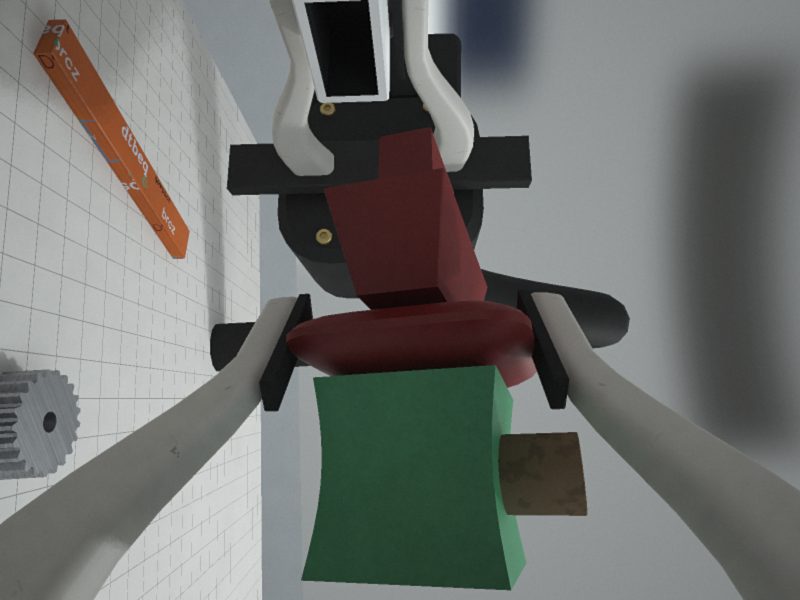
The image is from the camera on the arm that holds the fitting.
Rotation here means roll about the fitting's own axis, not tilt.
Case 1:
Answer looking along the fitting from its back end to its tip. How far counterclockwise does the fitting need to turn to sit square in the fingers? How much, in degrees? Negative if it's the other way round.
-14
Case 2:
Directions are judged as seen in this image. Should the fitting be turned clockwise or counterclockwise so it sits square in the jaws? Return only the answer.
clockwise
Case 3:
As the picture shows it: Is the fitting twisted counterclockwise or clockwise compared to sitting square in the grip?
counterclockwise
